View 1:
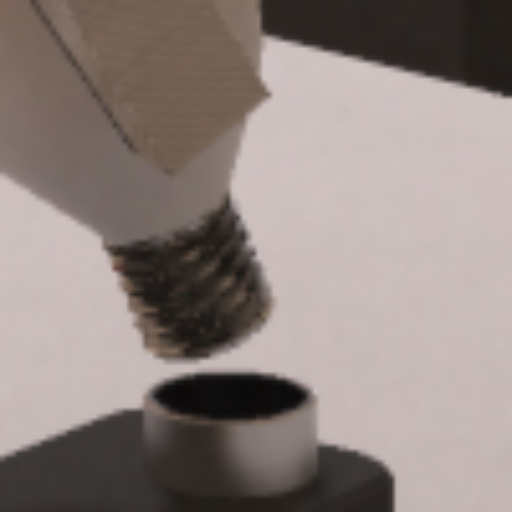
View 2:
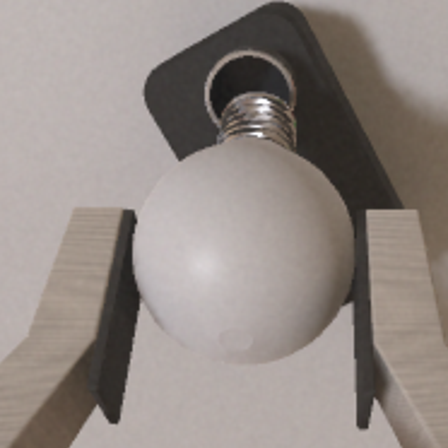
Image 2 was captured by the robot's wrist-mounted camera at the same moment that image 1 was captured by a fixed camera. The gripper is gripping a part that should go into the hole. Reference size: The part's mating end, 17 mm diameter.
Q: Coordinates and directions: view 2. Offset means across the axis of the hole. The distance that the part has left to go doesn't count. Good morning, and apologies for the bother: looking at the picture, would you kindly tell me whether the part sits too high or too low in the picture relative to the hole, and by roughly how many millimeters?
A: Too low, by 4 mm
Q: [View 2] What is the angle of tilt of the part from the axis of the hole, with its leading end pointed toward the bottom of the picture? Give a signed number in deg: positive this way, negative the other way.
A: -22
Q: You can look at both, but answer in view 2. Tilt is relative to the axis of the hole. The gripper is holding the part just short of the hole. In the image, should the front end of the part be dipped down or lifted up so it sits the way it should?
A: down
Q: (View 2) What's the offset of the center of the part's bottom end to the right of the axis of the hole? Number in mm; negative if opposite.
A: +3
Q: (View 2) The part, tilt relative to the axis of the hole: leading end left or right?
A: left
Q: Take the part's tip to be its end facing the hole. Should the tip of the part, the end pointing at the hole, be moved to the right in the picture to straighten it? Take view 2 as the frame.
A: Yes
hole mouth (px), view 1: (230, 395)
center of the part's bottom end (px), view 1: (210, 325)
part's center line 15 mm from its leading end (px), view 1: (167, 218)
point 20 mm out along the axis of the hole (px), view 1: (228, 234)
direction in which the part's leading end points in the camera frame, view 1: [0.36, 0.90, 0.26]
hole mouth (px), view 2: (249, 96)
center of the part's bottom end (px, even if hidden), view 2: (258, 123)
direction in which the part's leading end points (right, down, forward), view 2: [0.04, -0.65, 0.76]
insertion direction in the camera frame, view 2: [0.08, -0.32, 0.94]
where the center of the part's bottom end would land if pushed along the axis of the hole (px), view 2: (263, 113)
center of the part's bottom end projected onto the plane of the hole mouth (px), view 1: (211, 407)
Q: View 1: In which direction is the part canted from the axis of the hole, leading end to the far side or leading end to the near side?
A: far side
